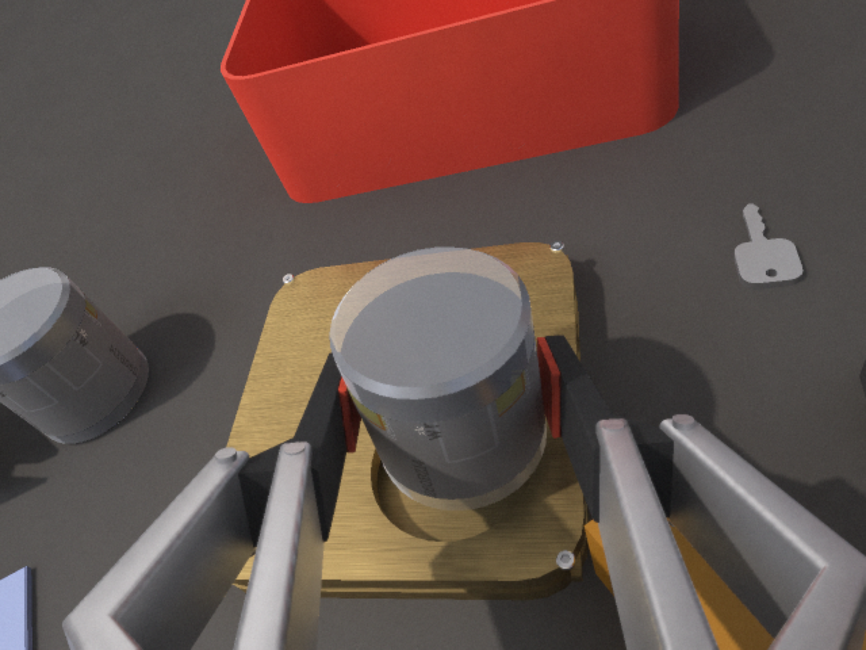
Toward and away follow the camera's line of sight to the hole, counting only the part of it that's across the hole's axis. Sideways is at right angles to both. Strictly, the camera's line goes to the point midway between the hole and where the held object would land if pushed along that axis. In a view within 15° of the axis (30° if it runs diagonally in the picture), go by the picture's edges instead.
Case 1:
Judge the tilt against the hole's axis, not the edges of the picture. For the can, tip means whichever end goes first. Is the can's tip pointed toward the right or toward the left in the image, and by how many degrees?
Toward the left, 5°
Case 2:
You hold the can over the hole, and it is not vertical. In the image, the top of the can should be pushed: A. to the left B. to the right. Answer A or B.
A
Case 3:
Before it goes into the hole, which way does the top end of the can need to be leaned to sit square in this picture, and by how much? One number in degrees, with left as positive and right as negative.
5°
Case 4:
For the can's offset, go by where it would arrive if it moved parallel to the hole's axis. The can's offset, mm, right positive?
6.8 mm
